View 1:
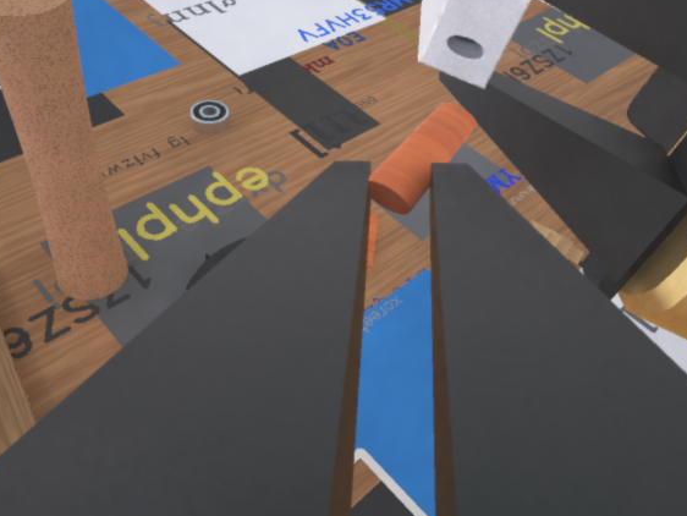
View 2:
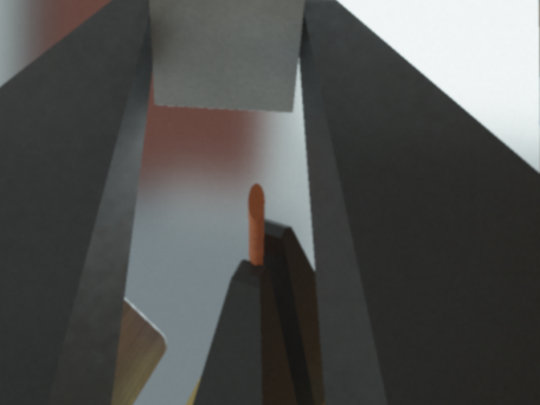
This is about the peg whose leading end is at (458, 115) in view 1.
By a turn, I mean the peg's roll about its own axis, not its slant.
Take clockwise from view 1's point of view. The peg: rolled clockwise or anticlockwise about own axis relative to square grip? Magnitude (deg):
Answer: Clockwise, 24.4°
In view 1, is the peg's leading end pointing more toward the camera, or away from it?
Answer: Away
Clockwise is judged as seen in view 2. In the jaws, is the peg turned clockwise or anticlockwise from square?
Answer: Anticlockwise
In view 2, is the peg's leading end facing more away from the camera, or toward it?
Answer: Toward
